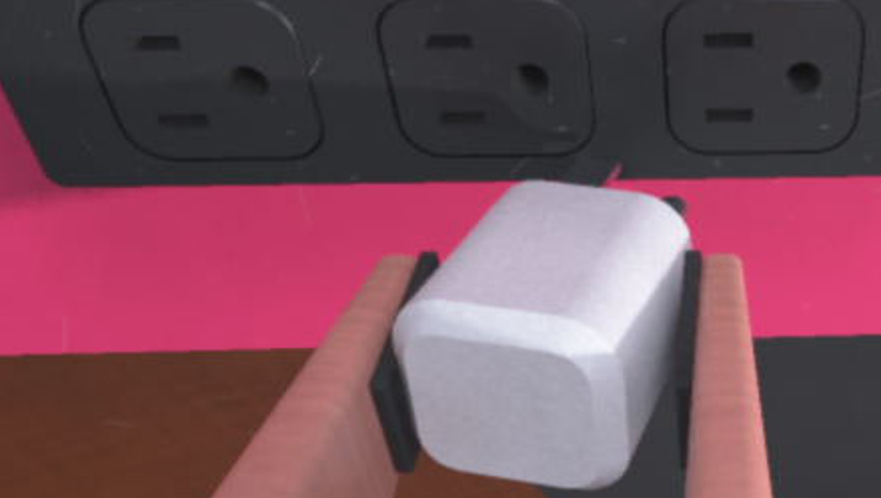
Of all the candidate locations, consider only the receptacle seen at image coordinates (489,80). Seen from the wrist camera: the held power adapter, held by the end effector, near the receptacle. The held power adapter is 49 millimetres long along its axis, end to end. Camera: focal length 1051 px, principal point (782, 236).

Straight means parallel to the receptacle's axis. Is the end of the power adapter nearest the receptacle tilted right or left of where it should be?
right
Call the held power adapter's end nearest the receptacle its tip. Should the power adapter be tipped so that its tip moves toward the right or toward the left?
Its tip should move toward the left.
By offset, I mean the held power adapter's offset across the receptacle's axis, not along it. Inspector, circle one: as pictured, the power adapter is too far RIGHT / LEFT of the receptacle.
Right
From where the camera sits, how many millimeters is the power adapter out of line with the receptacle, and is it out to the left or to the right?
24.1 mm, to the right
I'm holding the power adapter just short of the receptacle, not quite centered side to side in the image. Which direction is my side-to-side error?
Rightward.
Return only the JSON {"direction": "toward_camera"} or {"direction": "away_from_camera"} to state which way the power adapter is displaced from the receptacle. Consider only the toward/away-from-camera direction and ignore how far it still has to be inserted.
{"direction": "away_from_camera"}
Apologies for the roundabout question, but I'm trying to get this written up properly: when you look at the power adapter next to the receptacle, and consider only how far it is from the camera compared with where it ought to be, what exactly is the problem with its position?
It's too far from the camera
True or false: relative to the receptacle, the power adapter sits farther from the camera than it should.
True
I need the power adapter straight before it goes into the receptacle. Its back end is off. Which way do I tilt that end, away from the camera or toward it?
Away from the camera.
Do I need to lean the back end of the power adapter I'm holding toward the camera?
No.
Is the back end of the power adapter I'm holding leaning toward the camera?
Yes.
